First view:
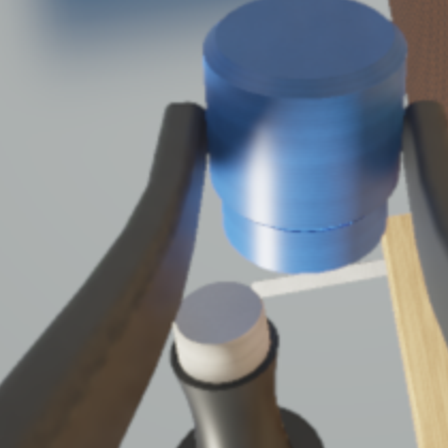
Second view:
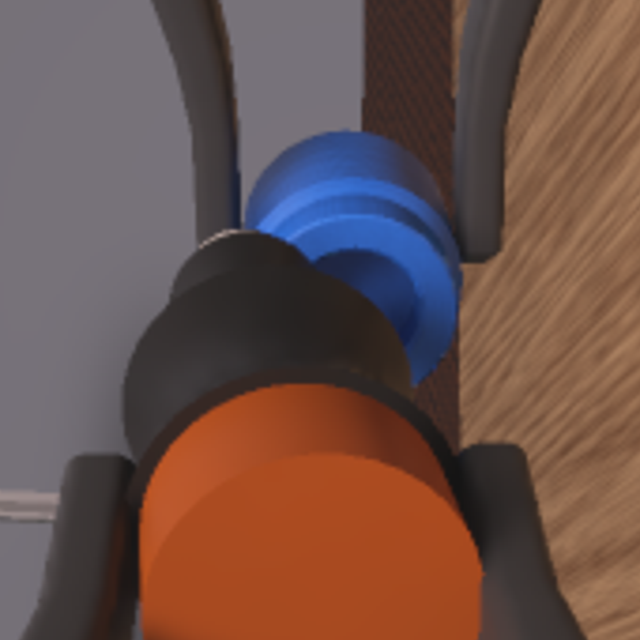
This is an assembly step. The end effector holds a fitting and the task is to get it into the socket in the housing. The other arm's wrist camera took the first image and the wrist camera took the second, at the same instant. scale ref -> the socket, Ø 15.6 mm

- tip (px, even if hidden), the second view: (243, 285)
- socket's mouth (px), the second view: (355, 313)
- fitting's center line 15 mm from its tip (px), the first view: (231, 386)
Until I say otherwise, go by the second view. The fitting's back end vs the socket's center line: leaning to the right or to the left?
right
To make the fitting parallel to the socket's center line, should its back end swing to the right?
no
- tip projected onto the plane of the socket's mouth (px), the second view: (244, 251)
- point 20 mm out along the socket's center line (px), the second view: (363, 385)
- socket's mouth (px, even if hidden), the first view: (305, 217)
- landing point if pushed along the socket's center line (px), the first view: (215, 255)
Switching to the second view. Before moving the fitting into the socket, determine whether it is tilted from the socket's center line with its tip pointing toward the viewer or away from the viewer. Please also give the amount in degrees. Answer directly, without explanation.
3° away
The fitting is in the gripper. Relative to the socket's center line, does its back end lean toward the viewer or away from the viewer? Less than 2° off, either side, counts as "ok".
toward
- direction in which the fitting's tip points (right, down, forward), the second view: [-0.13, -0.30, 0.94]
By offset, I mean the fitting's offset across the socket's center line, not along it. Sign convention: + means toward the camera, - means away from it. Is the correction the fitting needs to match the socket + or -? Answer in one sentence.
The correction is -.
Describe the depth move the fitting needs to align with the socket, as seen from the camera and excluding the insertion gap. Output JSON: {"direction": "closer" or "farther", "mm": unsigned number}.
{"direction": "farther", "mm": 8}
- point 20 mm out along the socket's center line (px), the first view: (305, 314)
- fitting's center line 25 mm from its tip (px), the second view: (261, 369)
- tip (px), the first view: (218, 311)
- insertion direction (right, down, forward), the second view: [-0.04, -0.35, 0.93]
